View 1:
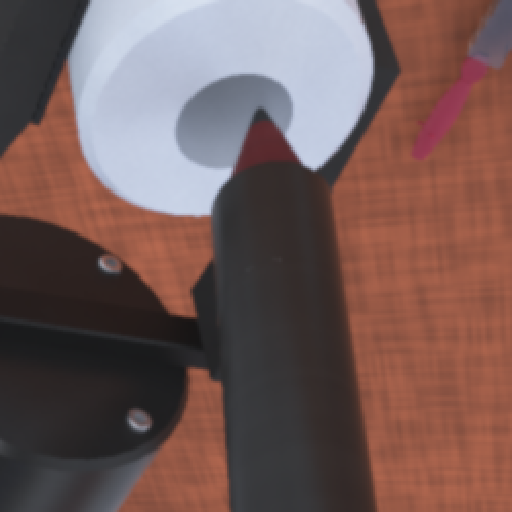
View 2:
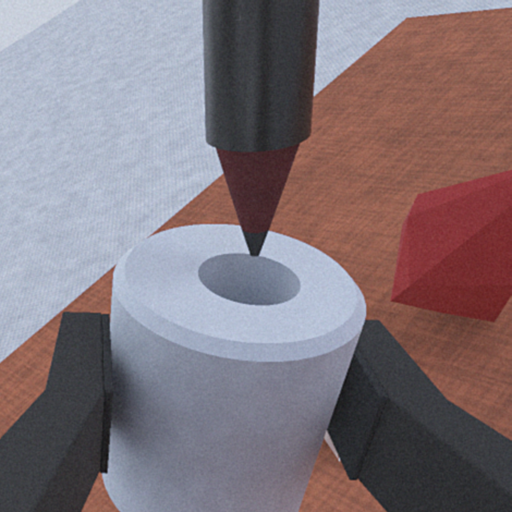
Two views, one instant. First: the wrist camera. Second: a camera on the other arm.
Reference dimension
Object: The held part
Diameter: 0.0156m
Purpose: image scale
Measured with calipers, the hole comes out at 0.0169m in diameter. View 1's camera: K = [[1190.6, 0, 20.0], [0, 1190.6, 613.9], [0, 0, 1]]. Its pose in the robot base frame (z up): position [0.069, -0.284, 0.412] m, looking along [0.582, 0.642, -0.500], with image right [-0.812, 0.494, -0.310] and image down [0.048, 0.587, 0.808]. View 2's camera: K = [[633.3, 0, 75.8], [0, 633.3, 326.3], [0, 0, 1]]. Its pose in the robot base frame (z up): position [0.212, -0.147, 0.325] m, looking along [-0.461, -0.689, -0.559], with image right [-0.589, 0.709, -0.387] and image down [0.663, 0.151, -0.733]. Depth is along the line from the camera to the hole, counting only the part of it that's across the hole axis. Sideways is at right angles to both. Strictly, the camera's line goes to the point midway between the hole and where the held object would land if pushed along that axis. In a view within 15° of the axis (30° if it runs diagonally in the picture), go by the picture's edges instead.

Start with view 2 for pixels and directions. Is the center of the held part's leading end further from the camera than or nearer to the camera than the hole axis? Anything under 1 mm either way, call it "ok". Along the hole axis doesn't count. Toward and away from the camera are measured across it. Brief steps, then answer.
View 2: leading end at [254, 254], hole at [248, 277]
View 1: leading end at [260, 112], hole at [233, 123]
Let g be the gap along the axis, d the offset away from view 2's camera, and s the offset to the right in view 2
s ≈ 0.2 mm
In view 2 it looks 4.0 mm out along the axis: 0.87 g + 0.49 d = 4.0
In view 1 it looks 3.8 mm across the axis (right is positive): 0.82 d + 0.57 s = 3.8
Solving: g = 2.1 mm, d = 4.5 mm
Answer: further
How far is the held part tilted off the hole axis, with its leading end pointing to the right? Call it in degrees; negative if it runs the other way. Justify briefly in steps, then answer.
Leading end at [254, 254]
30 mm back along its center line: [258, 70]
If it were straight, that would be at [293, 70]
The difference has a component of 34.5 px to the left
At about 7.13 px/mm, that's 34.5 / 7.13 = 4.8 mm
Its rear end leans asin(4.8 / 30) = 9° that way, so its leading end points to the right
Answer: 9
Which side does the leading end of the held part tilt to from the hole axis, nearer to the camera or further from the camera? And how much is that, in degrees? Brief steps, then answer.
If it were straight, the held part would be seen about 62° from end-on
It's seen about 63° from end-on
Its rear end leans 63 - 62 = 1° further from the camera, so its leading end points nearer to the camera
Answer: nearer, 1°
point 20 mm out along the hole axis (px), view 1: [258, 228]
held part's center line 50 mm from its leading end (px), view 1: [288, 379]
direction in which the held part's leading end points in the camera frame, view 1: [0.04, -0.85, 0.52]
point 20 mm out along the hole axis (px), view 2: [272, 162]
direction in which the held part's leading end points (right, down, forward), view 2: [0.13, 0.84, 0.53]
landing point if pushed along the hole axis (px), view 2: [252, 265]
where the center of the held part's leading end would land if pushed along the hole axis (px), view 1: [257, 101]
